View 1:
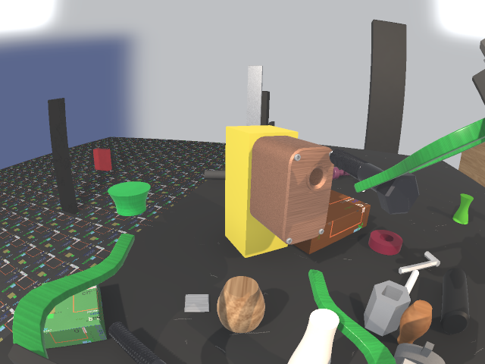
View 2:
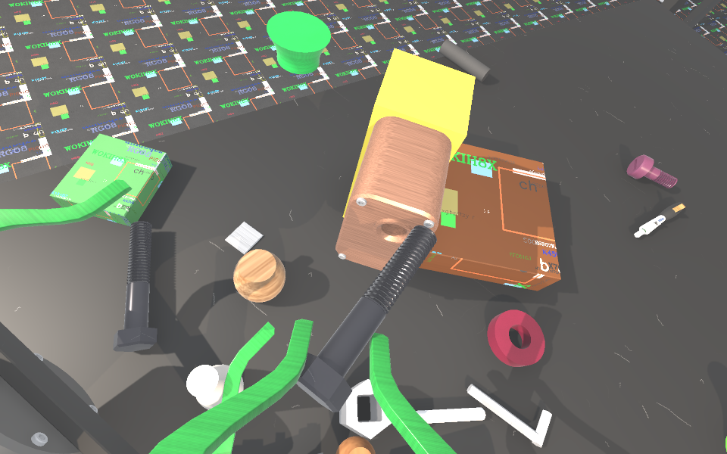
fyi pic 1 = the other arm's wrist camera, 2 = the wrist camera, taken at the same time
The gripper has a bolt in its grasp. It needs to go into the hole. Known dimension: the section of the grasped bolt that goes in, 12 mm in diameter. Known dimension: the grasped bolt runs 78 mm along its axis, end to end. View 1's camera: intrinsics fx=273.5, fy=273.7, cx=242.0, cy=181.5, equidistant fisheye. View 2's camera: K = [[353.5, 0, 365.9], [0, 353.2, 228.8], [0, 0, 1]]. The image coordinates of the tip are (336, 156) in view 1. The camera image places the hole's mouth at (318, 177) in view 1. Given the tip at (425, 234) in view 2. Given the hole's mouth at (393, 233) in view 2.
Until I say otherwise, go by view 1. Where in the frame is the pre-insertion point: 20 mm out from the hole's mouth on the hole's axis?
(338, 186)
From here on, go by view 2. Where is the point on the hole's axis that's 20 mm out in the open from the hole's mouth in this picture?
(384, 270)
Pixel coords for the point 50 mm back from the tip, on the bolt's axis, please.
(359, 326)
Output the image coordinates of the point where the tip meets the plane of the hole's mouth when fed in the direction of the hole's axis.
(426, 225)
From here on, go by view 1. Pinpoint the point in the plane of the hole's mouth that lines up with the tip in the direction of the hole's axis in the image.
(332, 155)
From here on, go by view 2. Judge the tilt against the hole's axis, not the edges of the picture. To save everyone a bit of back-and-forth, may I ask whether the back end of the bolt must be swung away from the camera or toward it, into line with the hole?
Away
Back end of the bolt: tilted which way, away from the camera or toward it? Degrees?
Toward the camera, 5°
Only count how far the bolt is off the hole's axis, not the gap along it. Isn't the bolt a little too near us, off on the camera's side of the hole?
Yes
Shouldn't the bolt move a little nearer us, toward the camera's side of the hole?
No
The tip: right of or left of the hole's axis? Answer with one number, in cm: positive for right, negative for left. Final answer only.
1.43
